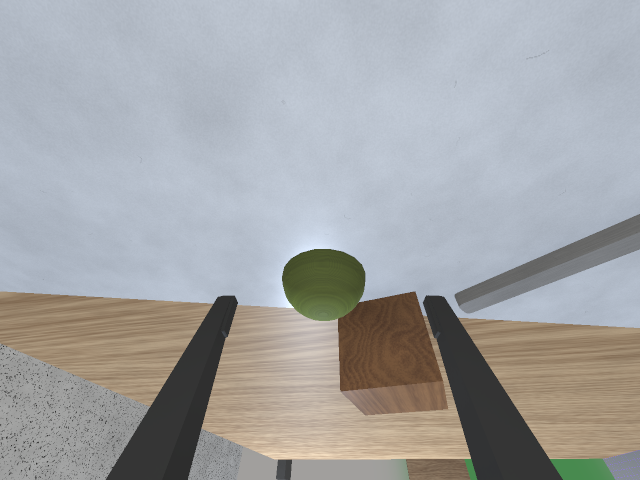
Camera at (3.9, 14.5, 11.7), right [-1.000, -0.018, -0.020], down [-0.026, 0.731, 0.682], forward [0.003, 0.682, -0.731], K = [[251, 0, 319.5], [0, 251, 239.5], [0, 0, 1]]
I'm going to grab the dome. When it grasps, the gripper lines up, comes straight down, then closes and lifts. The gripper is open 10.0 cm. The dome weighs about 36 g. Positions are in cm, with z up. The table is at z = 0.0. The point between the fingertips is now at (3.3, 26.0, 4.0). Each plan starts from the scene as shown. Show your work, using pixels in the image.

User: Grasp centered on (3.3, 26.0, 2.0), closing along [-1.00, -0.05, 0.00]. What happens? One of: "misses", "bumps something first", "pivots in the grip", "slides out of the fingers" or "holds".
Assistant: Open fingertips: (245, 270) and (414, 269)
Their height above the table: 2.0 cm
Way in: clear.
Between the pads: nothing. They close 0.7 cm to the side of it.
Answer: misses

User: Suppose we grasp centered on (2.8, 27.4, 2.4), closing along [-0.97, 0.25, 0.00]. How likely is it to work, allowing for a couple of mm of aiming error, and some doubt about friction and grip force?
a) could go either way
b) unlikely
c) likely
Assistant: Open fingertips: (255, 275) and (409, 303)
Their height above the table: 2.4 cm
Way in: clear.
The fingers overlap it by 0.2 cm from their tips.
They meet a corner or a slope.
That's too steep for friction to hold.
Answer: b

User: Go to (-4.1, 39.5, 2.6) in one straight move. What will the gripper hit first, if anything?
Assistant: Path of the gripper's tip: (329, 298) to (402, 370)
Height above the table: 4.0 cm to 2.6 cm
Nothing is in the way.
Answer: Nothing

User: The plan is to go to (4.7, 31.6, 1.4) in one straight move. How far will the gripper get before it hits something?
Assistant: Path of the gripper's tip: (329, 298) to (307, 310)
Height above the table: 4.0 cm to 1.4 cm
After 5.6 cm, a finger hits the cube at (413, 384).
Answer: About 5.6 cm
